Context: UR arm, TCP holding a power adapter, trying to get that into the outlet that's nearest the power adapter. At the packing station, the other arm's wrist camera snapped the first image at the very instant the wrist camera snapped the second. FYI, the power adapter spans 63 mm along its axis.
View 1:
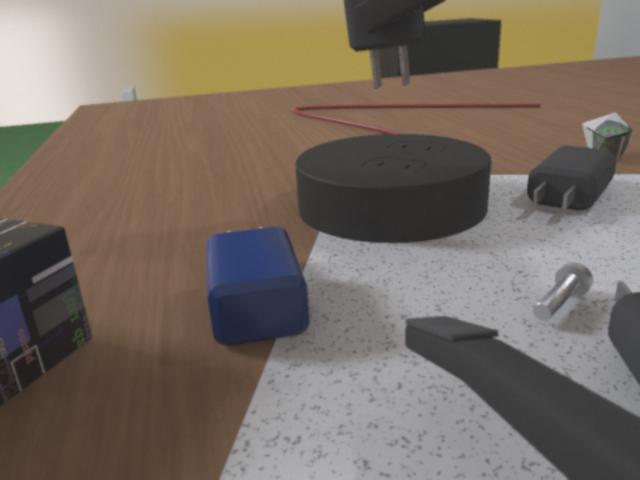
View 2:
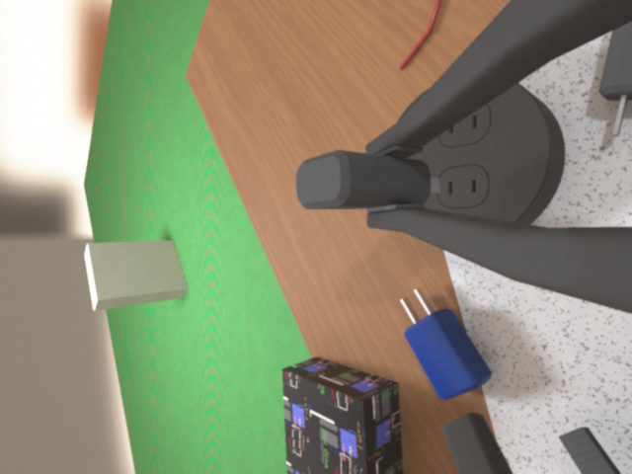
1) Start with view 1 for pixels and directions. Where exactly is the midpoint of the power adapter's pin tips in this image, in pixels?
(392, 86)
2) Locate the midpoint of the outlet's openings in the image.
(393, 164)
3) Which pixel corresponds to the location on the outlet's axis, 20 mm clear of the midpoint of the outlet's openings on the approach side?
(393, 121)
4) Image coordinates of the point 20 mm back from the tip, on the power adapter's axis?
(386, 37)
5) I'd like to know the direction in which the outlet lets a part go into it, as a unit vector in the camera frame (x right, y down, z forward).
[0.05, 0.91, 0.40]
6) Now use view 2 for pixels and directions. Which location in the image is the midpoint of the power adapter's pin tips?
(426, 187)
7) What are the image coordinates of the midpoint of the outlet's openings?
(461, 186)
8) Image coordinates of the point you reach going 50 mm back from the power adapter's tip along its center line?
(344, 182)
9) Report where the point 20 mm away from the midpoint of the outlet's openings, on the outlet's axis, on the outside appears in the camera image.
(442, 184)
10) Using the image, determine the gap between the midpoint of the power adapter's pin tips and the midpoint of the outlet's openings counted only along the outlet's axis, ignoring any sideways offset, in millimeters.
35 mm
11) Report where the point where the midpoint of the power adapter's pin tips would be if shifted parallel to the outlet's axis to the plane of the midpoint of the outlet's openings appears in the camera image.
(461, 191)
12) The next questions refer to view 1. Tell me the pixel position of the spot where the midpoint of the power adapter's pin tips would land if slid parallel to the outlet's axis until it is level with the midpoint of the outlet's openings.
(392, 166)
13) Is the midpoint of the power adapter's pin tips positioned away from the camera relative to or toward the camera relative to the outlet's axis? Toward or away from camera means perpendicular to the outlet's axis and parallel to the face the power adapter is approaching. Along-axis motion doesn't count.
Toward
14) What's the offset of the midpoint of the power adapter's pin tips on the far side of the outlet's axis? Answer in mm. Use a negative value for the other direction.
-2
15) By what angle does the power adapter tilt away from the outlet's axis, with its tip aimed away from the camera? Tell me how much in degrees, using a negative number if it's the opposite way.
-1
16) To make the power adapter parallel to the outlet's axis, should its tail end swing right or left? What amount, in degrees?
Right, 6°
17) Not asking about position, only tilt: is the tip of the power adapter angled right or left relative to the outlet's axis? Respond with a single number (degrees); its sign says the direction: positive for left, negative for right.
-6
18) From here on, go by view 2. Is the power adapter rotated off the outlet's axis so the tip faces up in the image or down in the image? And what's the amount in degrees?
Up, 3°
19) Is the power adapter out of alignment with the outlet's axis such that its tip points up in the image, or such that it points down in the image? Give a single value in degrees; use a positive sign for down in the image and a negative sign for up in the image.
-3
